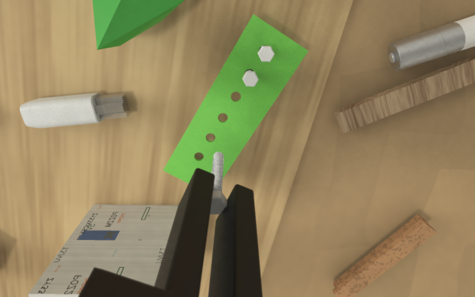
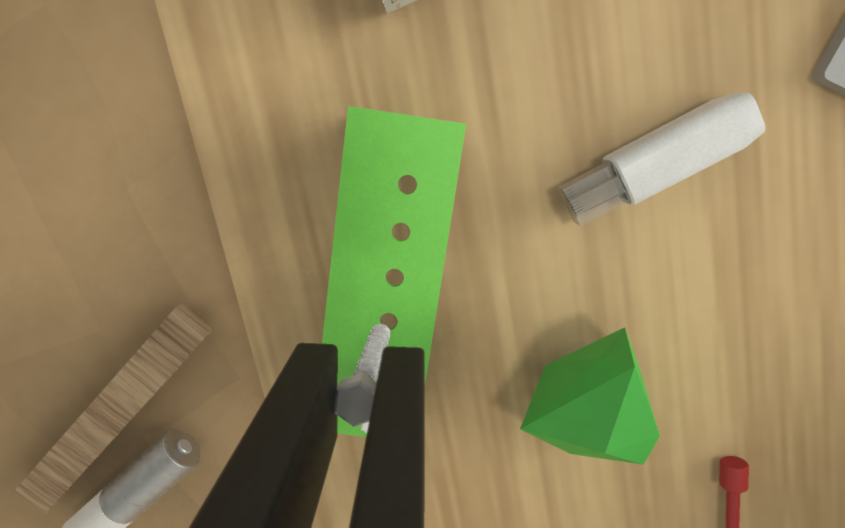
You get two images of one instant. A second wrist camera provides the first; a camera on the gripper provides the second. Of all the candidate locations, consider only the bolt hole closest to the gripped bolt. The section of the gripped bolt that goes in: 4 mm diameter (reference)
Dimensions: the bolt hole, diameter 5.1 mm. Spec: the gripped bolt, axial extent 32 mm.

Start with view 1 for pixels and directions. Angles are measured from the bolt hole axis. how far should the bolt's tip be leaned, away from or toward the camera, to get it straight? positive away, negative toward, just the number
+2°
